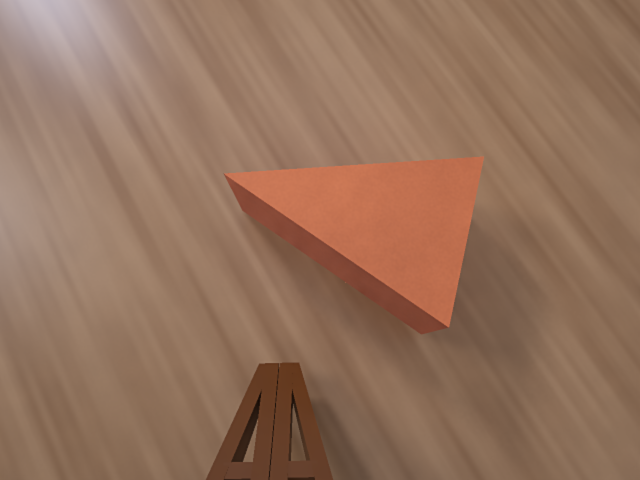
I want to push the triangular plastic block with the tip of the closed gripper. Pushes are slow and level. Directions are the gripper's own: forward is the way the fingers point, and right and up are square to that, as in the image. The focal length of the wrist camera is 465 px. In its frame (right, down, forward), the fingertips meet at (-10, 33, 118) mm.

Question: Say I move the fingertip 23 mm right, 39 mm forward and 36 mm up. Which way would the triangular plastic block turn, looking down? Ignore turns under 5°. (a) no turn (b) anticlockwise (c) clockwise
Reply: c
